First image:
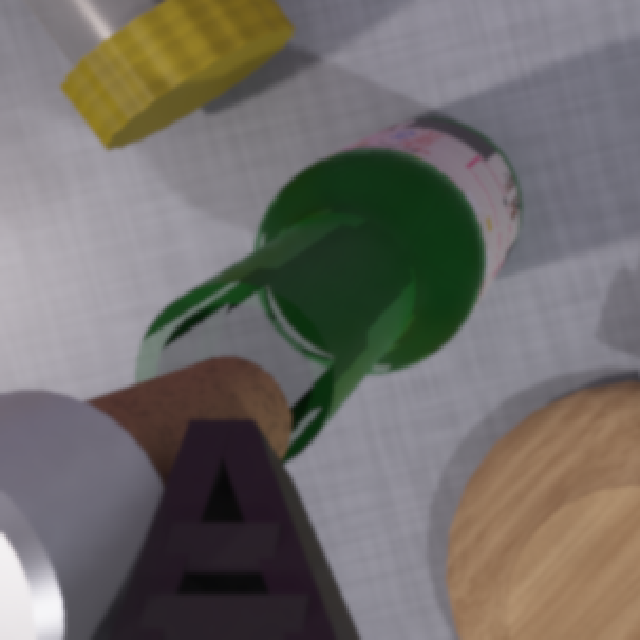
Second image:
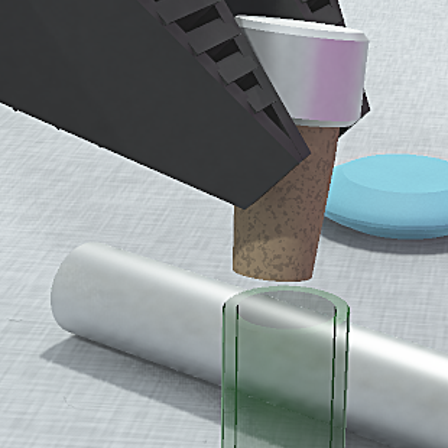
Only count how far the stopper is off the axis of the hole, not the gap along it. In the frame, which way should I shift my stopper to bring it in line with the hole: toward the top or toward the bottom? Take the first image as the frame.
top
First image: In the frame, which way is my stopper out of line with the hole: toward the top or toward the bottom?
bottom
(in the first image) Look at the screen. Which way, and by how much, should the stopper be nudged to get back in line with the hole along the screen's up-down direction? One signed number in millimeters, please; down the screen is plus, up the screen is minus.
-1.5 mm
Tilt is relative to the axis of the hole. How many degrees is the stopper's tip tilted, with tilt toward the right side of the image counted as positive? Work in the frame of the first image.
11°
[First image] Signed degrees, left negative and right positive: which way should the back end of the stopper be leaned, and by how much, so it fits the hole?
+11°
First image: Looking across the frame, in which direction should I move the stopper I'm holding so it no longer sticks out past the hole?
To the left.
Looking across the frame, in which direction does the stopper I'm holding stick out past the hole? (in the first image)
To the right.
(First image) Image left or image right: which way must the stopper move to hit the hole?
Image left
